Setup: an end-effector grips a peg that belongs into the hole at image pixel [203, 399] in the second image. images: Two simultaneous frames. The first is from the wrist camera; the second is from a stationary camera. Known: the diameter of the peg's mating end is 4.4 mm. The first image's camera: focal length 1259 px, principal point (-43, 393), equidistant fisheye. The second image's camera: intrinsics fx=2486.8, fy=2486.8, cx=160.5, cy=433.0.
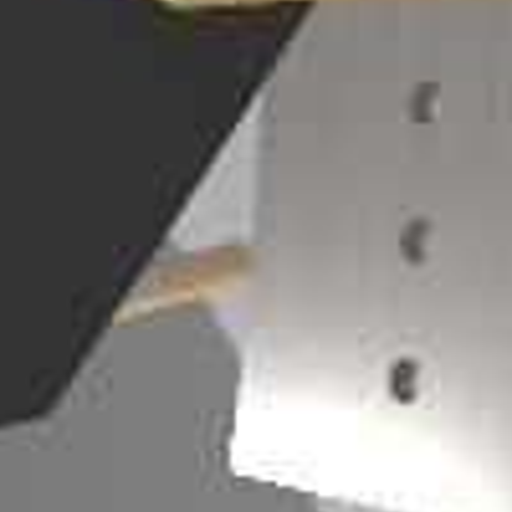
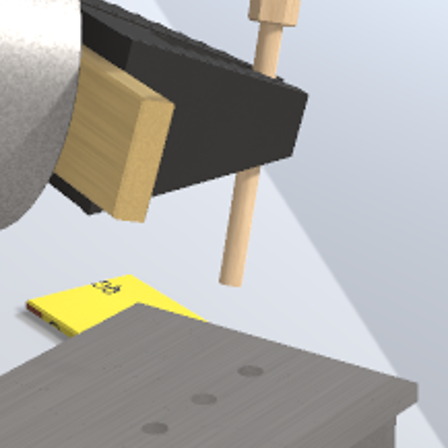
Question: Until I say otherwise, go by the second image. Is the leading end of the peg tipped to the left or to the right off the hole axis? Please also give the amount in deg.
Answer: 9° left
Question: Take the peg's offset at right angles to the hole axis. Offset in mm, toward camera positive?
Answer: -2.3 mm
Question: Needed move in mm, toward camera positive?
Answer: 2.3 mm
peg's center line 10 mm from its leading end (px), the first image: (162, 282)
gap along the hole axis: 22.8 mm
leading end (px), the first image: (240, 261)
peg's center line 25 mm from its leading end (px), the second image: (251, 152)
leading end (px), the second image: (230, 284)
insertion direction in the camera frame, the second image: [0.01, 0.90, 0.44]
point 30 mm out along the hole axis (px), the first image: (203, 205)
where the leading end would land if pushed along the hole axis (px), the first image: (396, 283)
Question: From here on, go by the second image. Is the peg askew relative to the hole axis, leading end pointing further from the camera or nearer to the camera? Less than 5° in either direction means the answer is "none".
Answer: nearer
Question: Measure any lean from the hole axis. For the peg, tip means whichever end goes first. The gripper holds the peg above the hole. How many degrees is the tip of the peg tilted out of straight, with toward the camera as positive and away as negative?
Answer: +15°
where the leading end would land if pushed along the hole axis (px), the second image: (230, 393)
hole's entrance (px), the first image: (416, 240)
